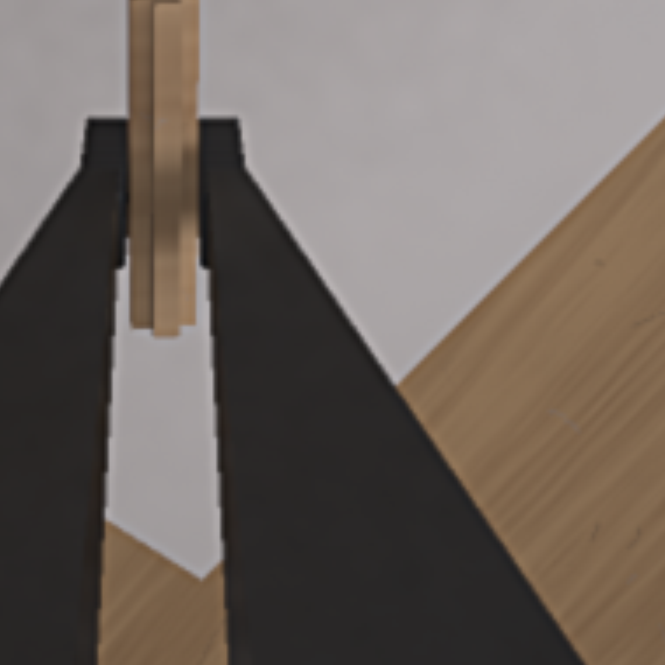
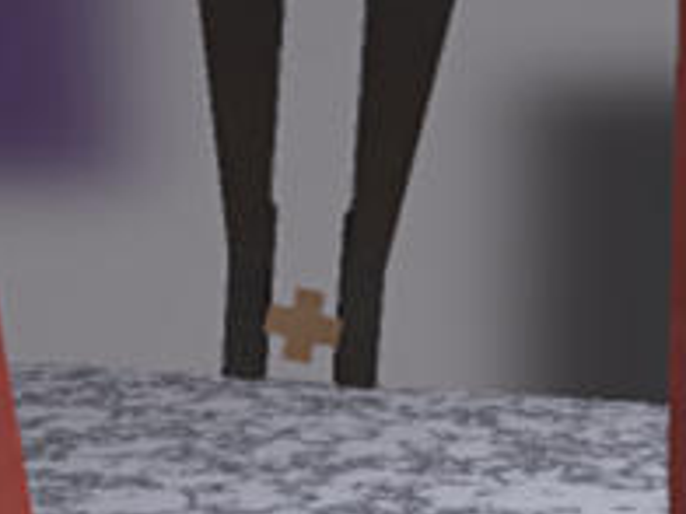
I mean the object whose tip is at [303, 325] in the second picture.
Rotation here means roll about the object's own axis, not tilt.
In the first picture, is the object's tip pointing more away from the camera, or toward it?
Away

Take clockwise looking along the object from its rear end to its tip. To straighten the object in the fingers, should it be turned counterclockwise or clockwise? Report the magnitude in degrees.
8.4° clockwise
